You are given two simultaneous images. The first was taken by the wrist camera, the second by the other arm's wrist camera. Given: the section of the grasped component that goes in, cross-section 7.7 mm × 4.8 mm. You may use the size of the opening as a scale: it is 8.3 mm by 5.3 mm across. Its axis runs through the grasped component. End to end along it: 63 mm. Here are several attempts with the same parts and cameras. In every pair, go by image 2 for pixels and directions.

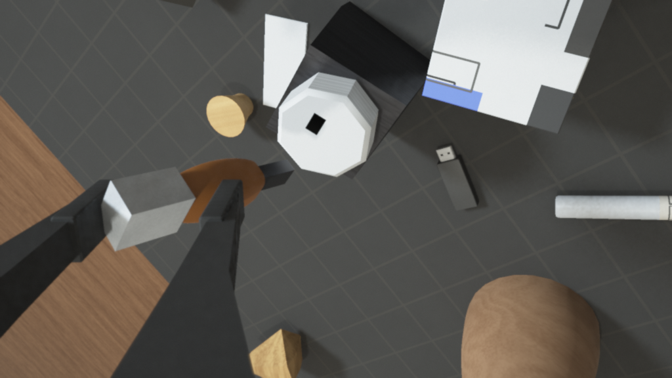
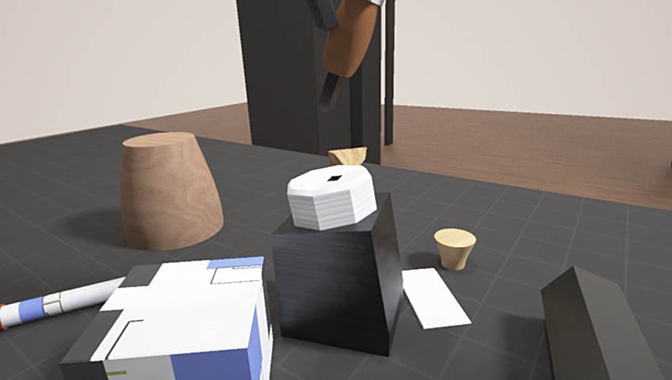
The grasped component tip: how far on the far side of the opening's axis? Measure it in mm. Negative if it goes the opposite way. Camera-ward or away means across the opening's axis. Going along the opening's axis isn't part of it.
+3.3

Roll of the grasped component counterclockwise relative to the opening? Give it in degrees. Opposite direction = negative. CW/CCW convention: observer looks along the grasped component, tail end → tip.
-3

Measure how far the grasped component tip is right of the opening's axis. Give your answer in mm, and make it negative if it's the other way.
+1.6

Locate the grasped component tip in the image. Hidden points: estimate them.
(324, 108)

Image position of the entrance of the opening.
(334, 178)

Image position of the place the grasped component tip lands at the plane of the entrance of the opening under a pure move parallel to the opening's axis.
(337, 175)

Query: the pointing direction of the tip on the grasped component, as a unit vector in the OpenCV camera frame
[-0.33, 0.84, 0.43]

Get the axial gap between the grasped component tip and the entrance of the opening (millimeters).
29.4 mm

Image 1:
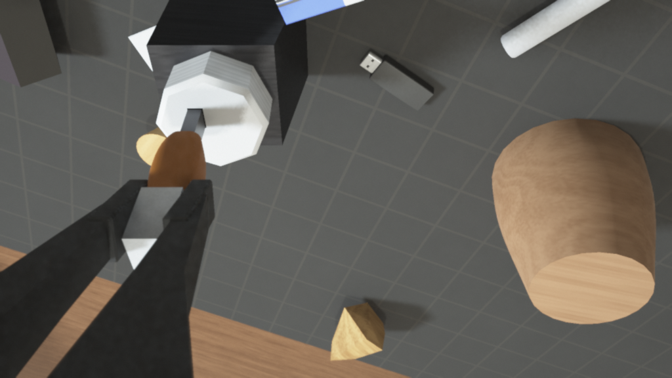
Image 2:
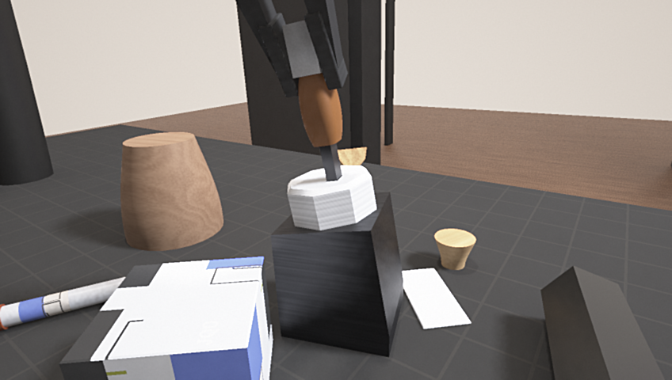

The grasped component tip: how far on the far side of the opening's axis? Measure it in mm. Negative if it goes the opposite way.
0.0

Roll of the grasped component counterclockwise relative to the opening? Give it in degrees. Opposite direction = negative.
0

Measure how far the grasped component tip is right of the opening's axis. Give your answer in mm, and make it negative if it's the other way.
0.0

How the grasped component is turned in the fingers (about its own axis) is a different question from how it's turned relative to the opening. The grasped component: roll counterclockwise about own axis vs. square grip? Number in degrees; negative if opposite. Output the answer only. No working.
0

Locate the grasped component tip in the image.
(334, 177)

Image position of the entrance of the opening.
(334, 178)

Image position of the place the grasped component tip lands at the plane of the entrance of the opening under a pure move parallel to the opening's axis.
(334, 178)

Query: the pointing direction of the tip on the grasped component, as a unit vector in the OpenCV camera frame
[0.18, 0.94, 0.29]

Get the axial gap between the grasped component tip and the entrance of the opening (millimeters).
0.1 mm

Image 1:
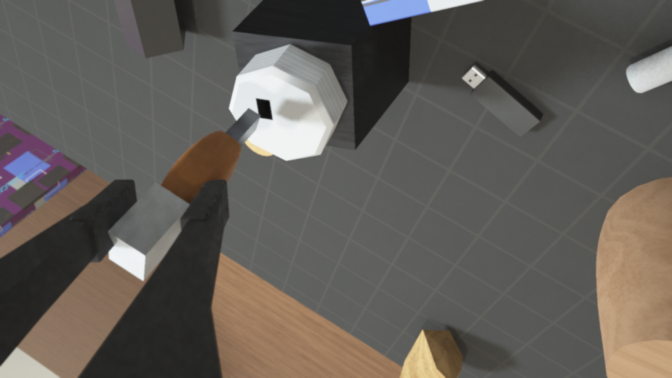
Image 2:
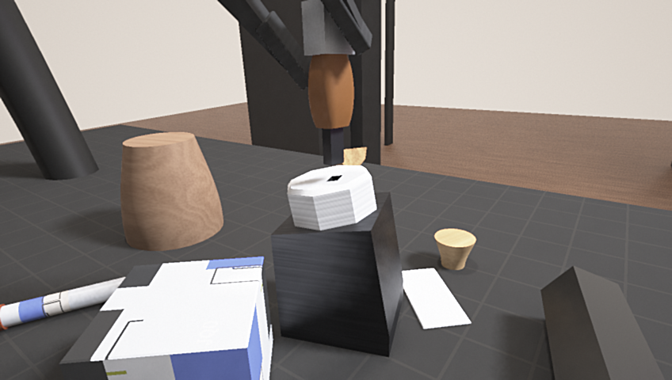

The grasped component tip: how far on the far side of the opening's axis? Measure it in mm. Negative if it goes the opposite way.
-0.8

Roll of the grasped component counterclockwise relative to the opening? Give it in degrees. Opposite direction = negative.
-25

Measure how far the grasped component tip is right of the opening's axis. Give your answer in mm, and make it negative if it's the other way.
+0.9

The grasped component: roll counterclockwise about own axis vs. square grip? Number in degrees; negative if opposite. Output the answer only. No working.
-20

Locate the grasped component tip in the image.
(333, 163)

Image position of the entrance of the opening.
(334, 178)

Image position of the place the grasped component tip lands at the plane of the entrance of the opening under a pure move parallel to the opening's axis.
(336, 178)

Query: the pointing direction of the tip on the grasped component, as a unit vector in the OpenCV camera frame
[0.04, 0.96, 0.28]

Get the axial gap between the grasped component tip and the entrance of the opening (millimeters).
6.6 mm

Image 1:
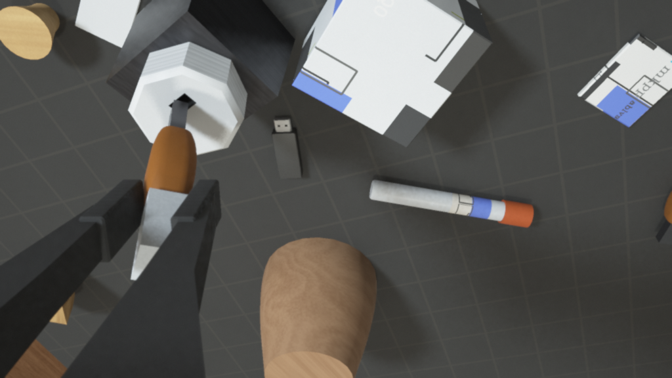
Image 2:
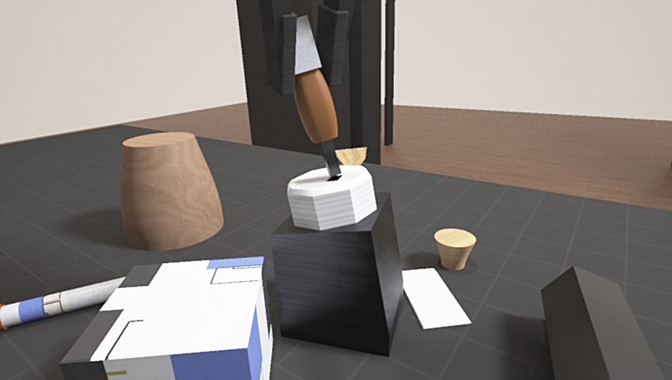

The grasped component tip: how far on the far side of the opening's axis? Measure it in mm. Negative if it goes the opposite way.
+1.3

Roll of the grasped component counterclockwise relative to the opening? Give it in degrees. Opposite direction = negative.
+29

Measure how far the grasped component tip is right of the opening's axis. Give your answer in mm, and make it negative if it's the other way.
+0.5

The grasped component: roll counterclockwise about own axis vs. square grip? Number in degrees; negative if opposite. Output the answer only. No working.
-23

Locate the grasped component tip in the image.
(334, 173)

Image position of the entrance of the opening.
(334, 178)

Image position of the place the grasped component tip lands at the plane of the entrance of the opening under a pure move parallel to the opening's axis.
(335, 177)

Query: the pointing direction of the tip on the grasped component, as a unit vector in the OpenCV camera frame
[0.27, 0.92, 0.27]

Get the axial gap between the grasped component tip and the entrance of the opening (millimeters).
1.7 mm
